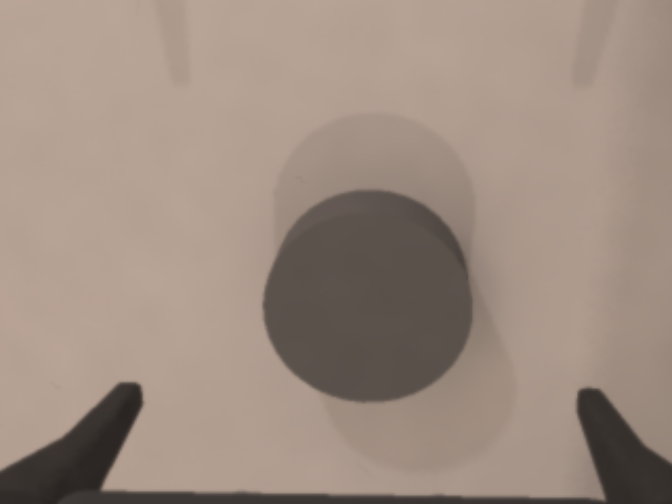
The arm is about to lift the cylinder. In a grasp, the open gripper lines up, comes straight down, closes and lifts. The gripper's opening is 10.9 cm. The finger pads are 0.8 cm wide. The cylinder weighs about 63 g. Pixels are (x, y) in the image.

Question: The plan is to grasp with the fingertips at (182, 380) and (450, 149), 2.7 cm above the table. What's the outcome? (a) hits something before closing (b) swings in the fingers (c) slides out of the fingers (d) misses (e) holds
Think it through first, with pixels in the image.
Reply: Way in: clear.
Between the pads: nothing. They close 0.5 cm short of it.
Answer: d
